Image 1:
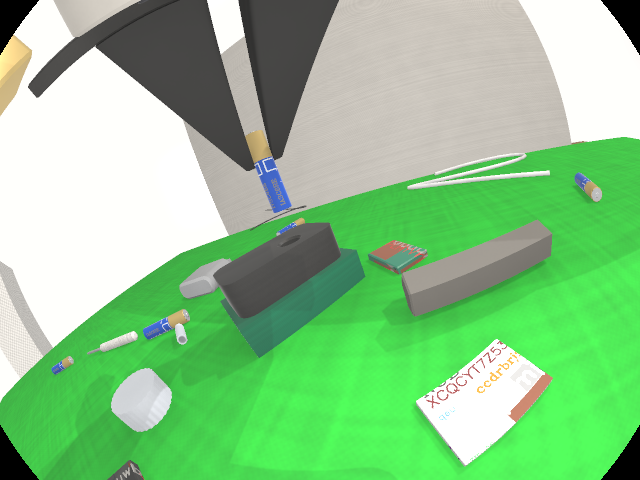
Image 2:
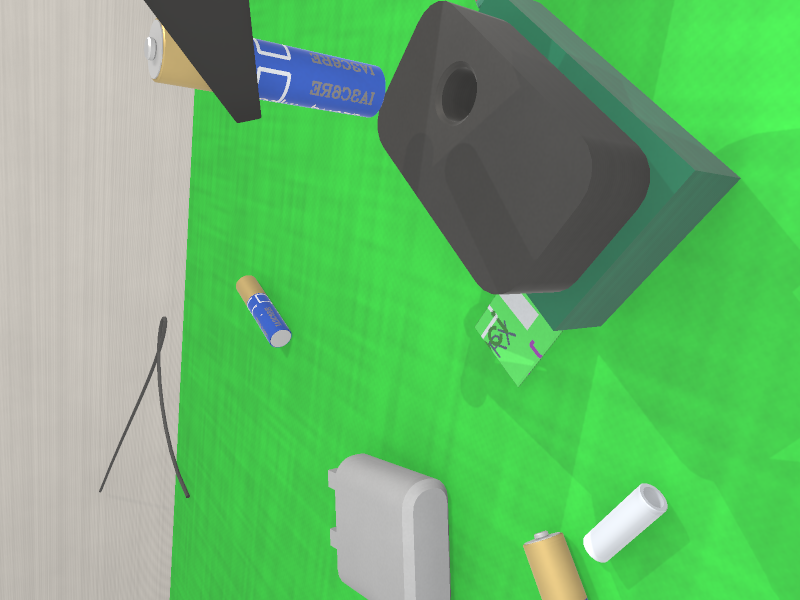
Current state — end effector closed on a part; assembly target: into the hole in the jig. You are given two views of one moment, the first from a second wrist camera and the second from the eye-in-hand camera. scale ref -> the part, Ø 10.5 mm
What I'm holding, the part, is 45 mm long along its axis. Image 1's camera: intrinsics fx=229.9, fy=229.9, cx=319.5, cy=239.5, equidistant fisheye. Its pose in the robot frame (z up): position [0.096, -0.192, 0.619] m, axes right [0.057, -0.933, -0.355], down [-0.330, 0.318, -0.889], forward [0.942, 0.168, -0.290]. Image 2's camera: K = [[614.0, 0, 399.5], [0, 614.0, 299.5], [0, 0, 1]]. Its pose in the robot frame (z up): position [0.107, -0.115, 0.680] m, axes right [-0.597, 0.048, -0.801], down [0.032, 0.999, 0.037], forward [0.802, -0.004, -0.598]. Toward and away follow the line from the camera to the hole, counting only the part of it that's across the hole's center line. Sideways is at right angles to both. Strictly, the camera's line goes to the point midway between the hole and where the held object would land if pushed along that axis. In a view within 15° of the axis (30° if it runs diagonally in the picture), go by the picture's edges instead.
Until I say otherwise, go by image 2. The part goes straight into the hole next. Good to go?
No. Move the part 3.0 mm up in the image and 8.7 mm towards the camera. Then guide it straight in.
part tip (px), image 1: x=282, y=209
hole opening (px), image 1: x=289, y=240
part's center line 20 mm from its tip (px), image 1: x=269, y=174
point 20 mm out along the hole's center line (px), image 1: x=273, y=204
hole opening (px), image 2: x=455, y=94
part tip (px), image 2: x=373, y=92
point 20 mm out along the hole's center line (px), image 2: x=378, y=77
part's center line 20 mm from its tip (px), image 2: x=285, y=75
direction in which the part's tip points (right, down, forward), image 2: [0.81, -0.03, 0.58]
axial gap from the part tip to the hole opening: 14.9 mm
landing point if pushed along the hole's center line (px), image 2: x=427, y=103
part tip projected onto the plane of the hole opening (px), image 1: x=293, y=234
